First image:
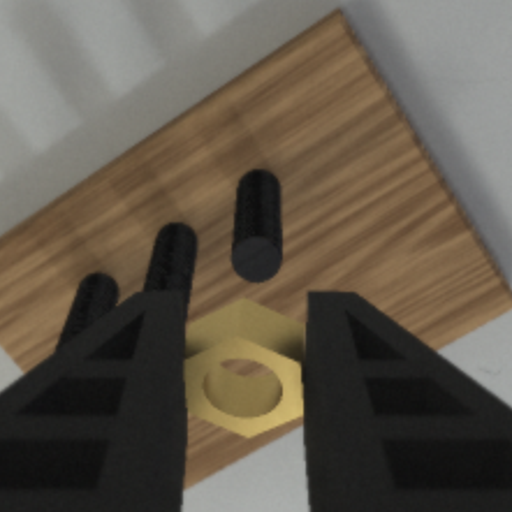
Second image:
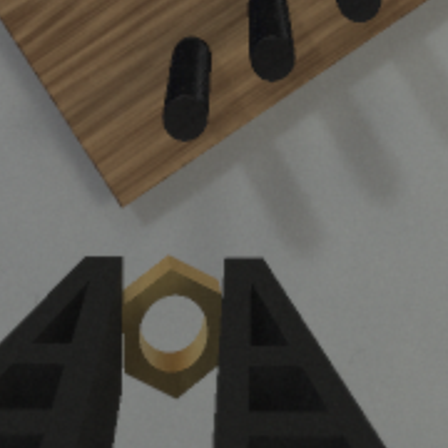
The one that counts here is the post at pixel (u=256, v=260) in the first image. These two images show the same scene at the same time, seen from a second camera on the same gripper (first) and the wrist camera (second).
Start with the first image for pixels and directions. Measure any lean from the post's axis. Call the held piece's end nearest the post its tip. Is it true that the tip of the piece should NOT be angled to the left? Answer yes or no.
no

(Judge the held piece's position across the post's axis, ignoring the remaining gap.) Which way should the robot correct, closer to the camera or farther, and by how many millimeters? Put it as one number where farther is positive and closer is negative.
+8 mm

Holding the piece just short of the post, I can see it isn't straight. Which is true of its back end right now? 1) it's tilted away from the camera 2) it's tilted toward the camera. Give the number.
1

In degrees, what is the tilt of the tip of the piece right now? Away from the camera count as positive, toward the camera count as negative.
-12°
